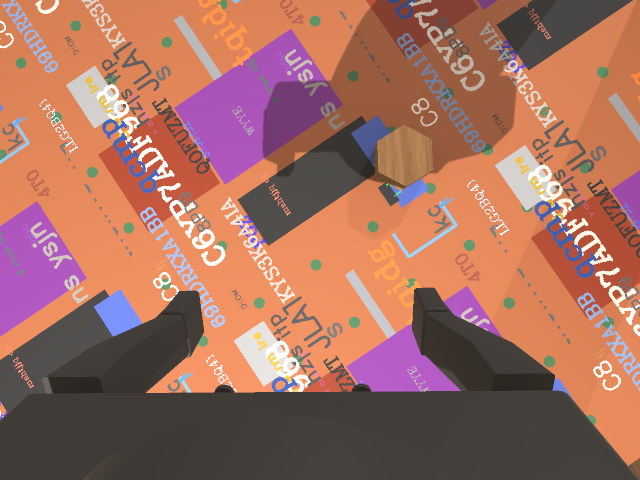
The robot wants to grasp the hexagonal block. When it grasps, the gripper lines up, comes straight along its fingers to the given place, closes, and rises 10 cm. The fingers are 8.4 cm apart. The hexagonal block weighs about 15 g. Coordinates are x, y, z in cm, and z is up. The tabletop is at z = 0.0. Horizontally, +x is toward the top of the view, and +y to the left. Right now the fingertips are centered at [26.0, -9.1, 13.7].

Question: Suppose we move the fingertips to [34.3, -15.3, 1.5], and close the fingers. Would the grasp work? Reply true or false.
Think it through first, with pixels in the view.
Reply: Open fingertips: [344, 167] and [464, 165]
Their height above the table: 1.5 cm
Way in: clear.
The fingers overlap it by 0.8 cm from their tips.
Width at the pads: 3.7 cm
Once gripped, the pads press on it head-on.
Weight: about 15 g
Center of mass: [402, 158]
The pads can hold that.
Answer: true
